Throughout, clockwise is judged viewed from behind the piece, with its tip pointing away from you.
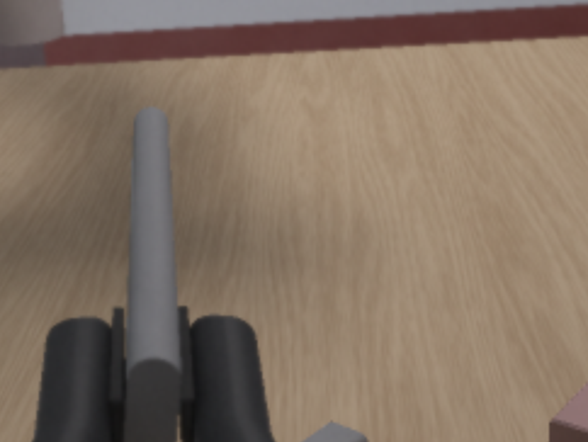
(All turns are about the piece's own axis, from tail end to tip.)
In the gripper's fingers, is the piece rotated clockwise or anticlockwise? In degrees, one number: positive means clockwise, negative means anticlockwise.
4
